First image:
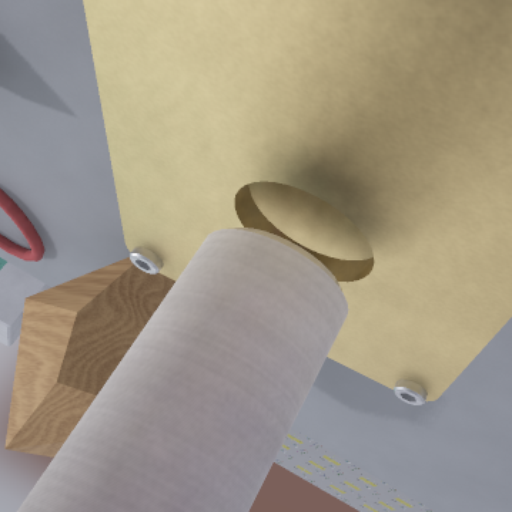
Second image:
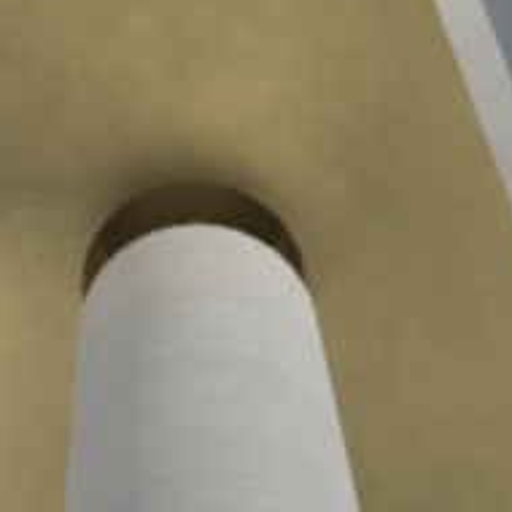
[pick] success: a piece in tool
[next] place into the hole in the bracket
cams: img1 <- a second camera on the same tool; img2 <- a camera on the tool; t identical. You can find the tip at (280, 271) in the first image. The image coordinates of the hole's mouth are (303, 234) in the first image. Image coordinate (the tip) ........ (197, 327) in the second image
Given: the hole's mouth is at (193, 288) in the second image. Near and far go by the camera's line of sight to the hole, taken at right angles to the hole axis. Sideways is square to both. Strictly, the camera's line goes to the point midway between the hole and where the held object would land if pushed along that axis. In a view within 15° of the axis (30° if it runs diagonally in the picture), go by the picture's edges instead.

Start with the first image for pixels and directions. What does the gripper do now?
It's lined up and straight, so slide it straight in.
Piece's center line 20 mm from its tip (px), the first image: (213, 384)
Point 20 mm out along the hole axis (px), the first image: (240, 338)
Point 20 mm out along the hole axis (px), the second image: (202, 400)
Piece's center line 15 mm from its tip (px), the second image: (203, 418)
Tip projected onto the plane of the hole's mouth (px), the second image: (194, 288)
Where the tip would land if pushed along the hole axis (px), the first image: (303, 234)
